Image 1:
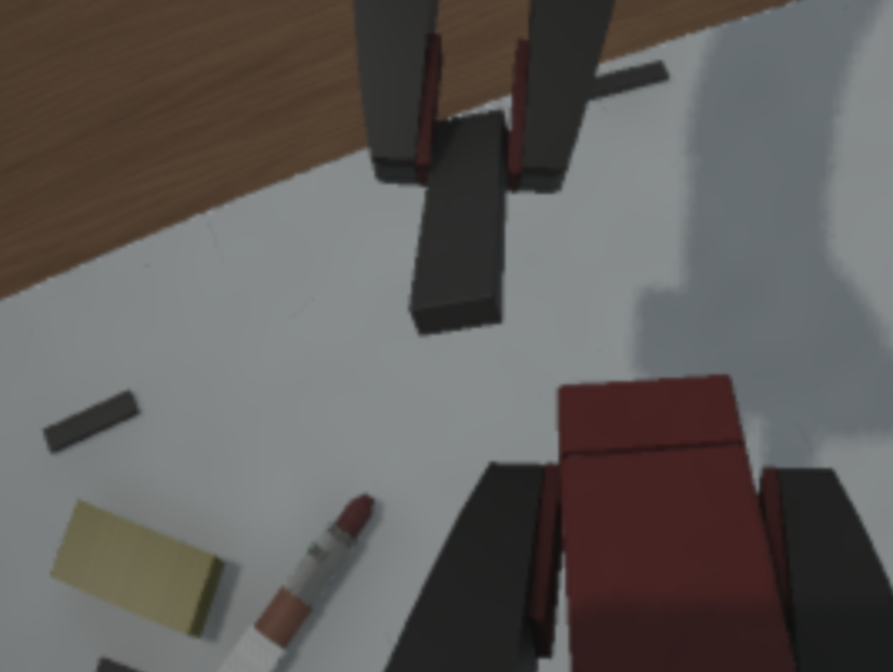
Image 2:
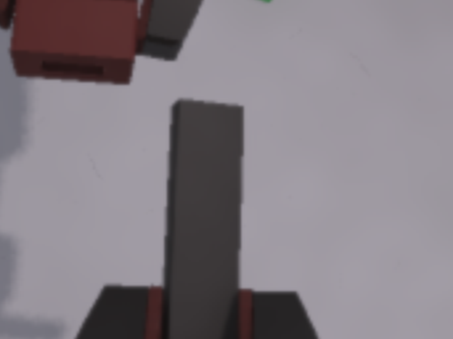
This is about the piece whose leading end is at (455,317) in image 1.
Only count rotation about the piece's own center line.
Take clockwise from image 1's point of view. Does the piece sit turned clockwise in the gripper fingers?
no
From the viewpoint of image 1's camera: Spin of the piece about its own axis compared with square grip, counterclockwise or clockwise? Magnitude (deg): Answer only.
16° counterclockwise
